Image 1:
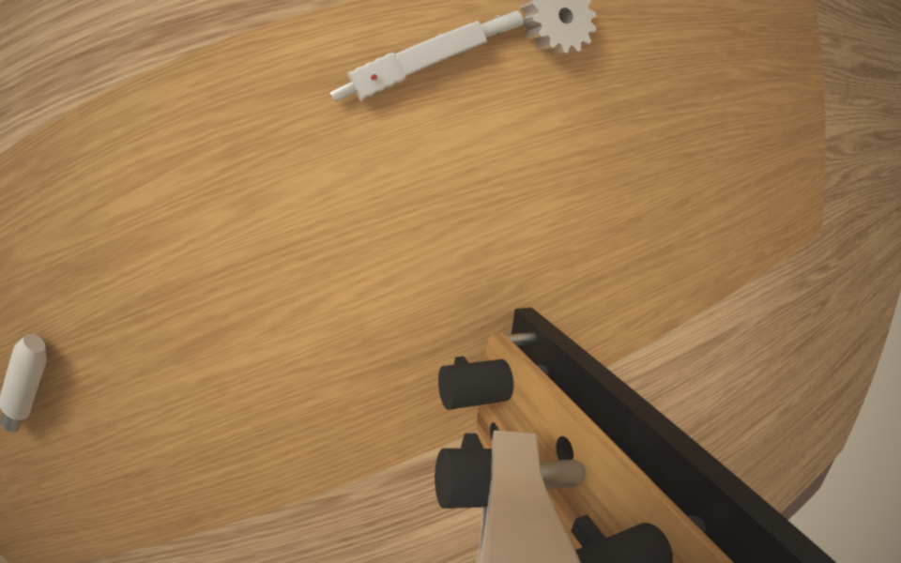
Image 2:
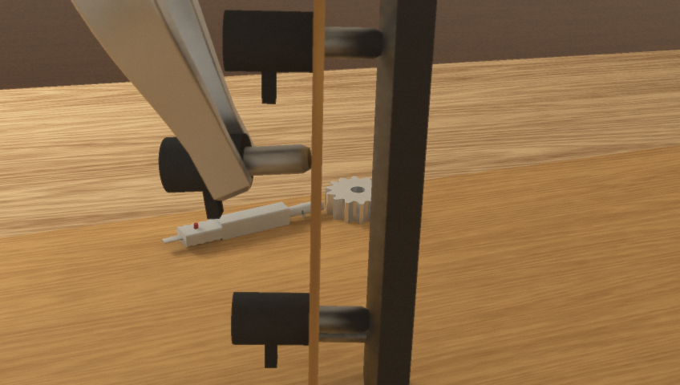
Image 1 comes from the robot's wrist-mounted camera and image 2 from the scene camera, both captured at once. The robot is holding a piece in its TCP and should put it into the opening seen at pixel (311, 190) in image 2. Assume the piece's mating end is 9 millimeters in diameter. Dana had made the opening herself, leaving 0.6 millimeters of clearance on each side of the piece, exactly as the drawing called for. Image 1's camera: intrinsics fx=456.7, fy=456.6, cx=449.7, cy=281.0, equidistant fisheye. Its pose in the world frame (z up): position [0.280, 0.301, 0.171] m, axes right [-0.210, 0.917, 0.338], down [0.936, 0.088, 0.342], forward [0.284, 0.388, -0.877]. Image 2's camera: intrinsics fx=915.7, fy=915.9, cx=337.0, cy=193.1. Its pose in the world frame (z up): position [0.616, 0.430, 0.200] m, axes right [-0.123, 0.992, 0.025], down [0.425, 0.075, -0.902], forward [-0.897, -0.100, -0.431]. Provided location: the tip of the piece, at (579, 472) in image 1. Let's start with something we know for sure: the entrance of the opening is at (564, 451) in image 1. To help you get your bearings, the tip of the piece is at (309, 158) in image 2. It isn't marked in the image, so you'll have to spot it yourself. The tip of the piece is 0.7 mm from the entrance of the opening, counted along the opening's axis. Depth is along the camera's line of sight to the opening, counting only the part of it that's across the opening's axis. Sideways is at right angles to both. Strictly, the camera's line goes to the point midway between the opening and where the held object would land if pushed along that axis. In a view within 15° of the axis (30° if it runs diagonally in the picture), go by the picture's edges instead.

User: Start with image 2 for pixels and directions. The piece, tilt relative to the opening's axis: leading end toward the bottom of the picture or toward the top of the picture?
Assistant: Up
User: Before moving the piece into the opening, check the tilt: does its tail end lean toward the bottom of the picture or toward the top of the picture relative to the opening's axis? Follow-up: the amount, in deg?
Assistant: 3 degrees down
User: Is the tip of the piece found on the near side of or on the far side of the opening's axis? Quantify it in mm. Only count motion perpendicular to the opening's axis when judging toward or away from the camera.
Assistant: 5 mm to the near side
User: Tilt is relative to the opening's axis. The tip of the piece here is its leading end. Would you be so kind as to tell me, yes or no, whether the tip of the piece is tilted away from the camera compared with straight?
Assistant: No
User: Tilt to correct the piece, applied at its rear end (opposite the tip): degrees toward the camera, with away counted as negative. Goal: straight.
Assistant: 10°
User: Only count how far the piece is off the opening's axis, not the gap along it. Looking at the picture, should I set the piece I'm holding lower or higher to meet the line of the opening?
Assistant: lower
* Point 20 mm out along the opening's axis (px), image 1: (510, 464)
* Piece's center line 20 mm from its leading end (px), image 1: (523, 476)
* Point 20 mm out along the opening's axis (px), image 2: (246, 189)
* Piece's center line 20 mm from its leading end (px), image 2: (245, 161)
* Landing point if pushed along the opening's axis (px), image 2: (312, 158)
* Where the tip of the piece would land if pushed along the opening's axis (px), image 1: (581, 472)
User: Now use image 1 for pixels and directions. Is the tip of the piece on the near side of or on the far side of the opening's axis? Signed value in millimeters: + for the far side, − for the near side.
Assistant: -7
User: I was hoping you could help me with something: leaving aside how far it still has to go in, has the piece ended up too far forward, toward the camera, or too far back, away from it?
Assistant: forward
